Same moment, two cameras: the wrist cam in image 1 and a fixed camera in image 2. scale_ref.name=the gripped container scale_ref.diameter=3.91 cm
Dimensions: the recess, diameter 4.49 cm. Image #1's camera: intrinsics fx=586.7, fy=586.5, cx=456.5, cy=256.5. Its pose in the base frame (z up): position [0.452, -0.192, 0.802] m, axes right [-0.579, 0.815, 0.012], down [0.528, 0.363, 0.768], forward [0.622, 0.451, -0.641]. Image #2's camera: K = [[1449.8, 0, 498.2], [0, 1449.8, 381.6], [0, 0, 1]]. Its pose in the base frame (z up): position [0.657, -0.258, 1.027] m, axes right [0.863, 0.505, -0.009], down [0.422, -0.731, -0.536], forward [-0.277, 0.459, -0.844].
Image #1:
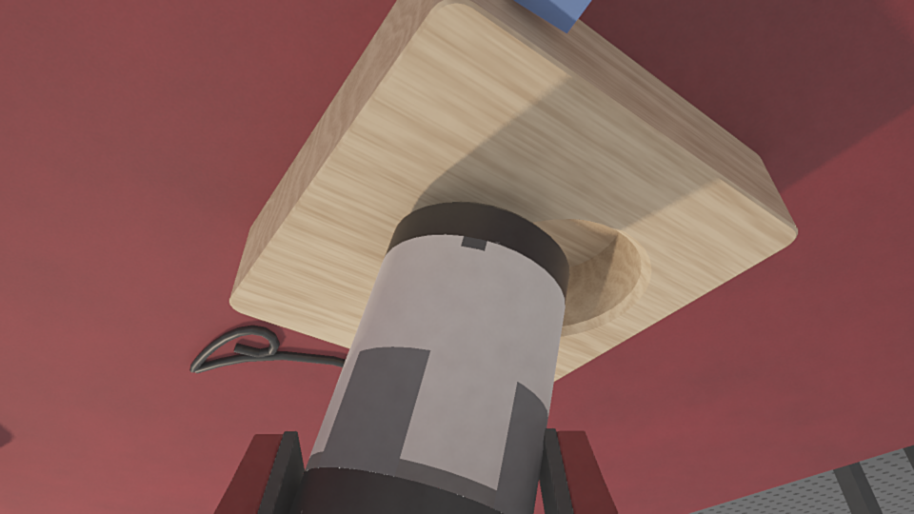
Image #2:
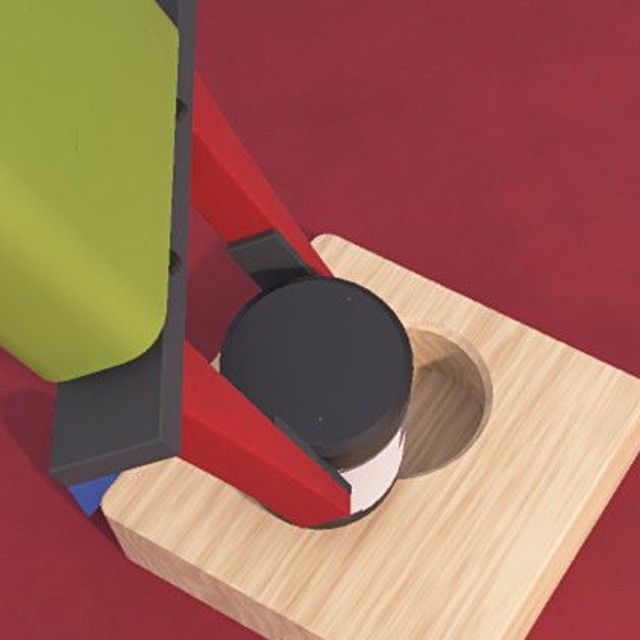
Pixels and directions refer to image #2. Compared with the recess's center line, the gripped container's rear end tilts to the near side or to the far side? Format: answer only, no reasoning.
Near side
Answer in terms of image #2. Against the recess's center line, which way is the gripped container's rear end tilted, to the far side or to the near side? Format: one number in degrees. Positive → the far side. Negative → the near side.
-15
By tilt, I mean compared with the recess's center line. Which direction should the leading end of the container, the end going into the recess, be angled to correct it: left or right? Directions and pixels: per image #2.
right
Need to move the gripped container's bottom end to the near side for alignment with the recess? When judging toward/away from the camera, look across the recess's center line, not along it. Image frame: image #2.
No
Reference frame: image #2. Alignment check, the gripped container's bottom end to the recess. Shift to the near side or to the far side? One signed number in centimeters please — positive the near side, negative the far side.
-1.63
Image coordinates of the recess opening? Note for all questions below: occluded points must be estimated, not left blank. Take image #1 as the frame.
x=551, y=286
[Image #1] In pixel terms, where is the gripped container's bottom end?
x=480, y=255
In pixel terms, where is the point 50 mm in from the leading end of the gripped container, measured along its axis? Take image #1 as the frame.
x=420, y=486
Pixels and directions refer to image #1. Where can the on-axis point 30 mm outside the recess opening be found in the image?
x=567, y=396
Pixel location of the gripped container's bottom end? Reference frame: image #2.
x=321, y=453
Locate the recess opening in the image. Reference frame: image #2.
x=397, y=395
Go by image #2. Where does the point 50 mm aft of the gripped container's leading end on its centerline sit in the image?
x=318, y=388
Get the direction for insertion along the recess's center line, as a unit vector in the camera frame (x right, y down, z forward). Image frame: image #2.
[0.01, 0.54, 0.84]
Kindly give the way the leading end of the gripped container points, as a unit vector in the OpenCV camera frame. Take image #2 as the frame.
[-0.10, 0.32, 0.94]
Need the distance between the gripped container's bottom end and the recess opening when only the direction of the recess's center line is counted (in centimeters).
0.57 cm
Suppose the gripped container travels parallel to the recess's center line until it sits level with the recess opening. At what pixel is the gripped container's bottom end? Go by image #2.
x=324, y=464
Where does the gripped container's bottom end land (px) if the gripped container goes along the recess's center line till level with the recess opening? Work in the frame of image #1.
x=479, y=235
